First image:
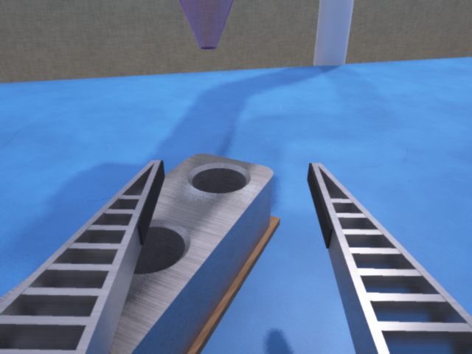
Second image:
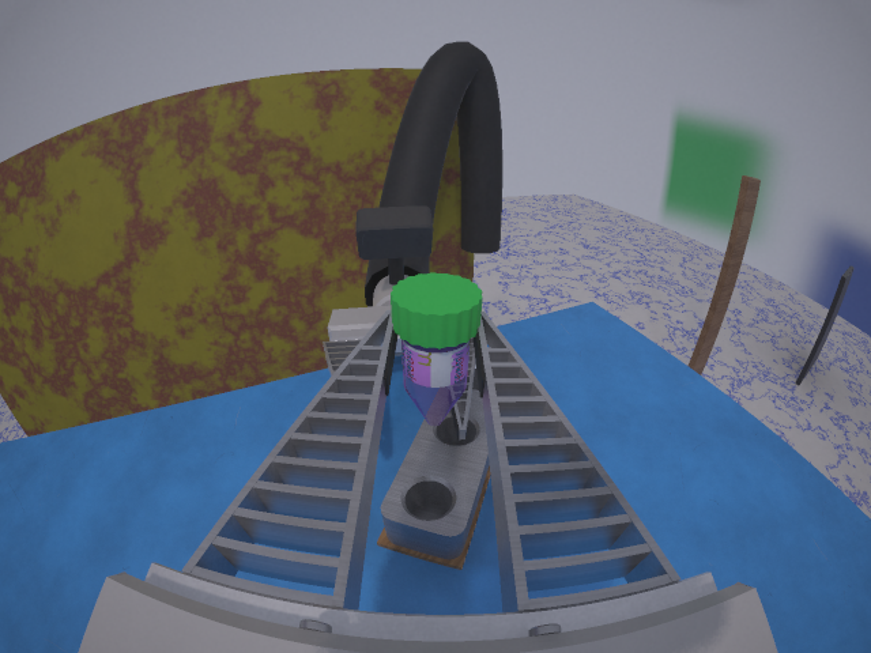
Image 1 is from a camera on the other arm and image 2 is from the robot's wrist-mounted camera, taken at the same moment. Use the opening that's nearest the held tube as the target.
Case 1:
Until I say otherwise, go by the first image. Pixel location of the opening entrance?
(219, 176)
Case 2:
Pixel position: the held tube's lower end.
(208, 48)
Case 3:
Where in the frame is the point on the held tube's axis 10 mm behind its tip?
(207, 20)
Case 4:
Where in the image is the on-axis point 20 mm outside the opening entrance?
(218, 136)
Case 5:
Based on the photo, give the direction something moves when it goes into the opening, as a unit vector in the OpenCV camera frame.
[-0.01, 0.87, 0.48]
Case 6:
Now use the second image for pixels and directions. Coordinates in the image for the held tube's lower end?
(434, 420)
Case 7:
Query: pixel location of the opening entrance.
(428, 497)
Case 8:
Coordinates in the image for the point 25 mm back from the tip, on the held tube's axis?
(435, 376)
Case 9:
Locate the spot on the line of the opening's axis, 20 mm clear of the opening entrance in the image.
(427, 475)
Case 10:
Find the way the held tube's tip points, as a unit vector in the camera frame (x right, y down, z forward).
[-0.01, 0.84, 0.54]
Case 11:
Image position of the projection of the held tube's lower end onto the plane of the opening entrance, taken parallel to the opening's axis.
(435, 494)
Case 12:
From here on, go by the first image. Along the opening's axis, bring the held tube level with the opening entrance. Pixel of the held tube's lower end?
(211, 178)
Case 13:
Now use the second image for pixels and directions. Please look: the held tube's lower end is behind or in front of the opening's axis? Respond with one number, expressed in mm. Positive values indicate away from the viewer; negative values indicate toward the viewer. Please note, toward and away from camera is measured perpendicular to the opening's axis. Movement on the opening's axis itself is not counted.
1.5
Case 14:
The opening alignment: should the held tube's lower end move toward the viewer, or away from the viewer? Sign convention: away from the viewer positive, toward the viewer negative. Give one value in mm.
-1.5
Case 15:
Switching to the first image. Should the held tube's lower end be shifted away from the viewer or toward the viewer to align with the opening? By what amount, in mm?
1.0 mm away
